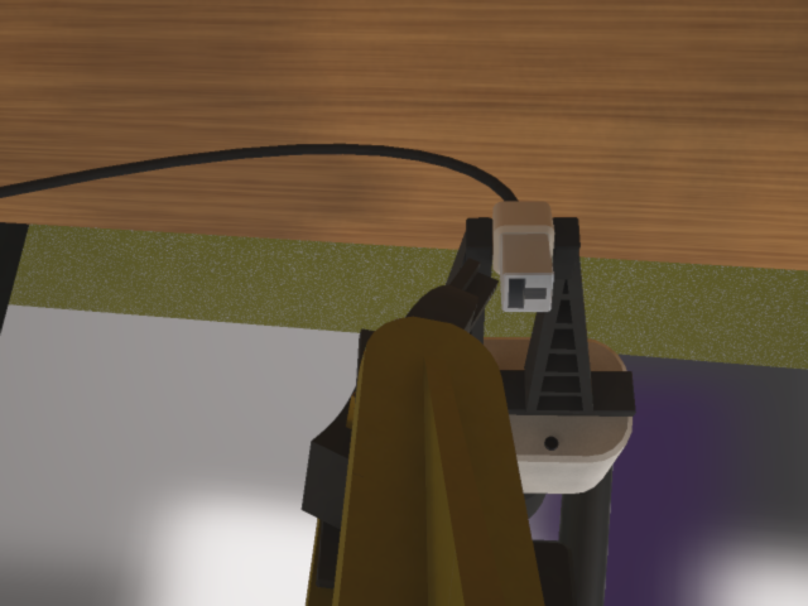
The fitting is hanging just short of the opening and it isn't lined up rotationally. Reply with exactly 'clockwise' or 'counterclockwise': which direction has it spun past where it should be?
clockwise
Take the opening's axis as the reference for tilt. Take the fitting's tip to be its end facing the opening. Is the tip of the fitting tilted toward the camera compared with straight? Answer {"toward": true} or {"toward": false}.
{"toward": false}
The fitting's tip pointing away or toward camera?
away
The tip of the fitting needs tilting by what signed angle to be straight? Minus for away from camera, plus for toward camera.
+6.1°
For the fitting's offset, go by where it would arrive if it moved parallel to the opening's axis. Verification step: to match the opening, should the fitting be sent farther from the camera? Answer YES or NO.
YES
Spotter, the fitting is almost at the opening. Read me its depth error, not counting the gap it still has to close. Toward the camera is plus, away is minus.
+11 mm
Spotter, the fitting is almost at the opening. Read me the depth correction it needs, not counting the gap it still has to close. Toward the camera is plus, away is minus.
-11 mm
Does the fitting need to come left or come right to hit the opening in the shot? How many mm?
Right, 9 mm
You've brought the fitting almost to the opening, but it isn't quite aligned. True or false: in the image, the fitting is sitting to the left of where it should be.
True
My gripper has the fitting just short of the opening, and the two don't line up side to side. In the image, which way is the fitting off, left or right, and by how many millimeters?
Left, 9 mm
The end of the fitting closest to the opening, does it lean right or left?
It leans right.
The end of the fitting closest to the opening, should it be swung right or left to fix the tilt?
It should be swung left.
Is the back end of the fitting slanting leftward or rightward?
It slants leftward.
